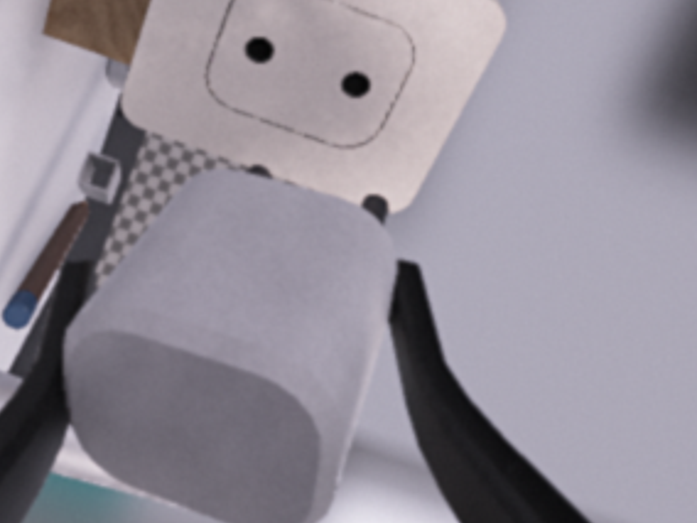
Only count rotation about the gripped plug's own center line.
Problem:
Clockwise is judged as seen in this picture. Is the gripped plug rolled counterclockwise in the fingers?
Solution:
no
